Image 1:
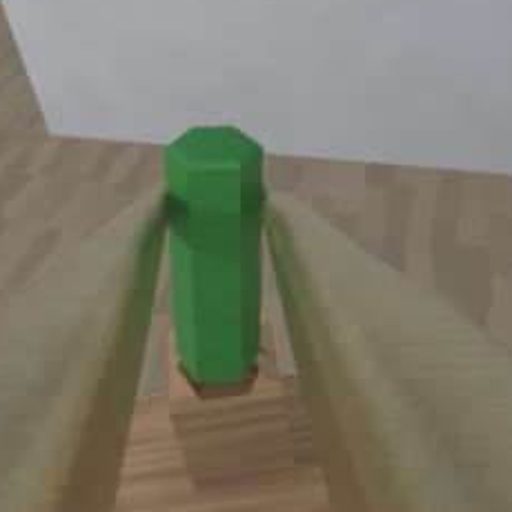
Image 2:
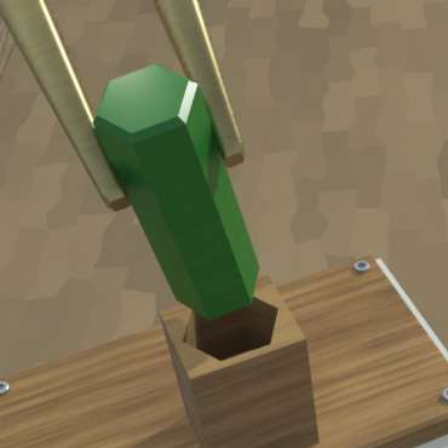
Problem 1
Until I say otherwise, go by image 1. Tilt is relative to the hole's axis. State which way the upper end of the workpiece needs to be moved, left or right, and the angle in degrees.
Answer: Left, 9.3 degrees

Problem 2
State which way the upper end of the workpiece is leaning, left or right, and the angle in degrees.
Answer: Right, 9.3 degrees

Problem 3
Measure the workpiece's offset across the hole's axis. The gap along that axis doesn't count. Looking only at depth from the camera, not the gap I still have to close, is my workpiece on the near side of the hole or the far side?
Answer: It's on the near side.

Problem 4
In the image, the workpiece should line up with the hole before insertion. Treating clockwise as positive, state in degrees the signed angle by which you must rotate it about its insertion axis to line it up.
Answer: -2.7°

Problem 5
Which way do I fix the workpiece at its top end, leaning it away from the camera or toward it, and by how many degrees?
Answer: Toward the camera, 7.2°

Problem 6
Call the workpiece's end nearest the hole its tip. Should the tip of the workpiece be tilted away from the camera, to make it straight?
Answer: Yes

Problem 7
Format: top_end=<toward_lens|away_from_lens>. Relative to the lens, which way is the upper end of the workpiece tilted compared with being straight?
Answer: top_end=away_from_lens
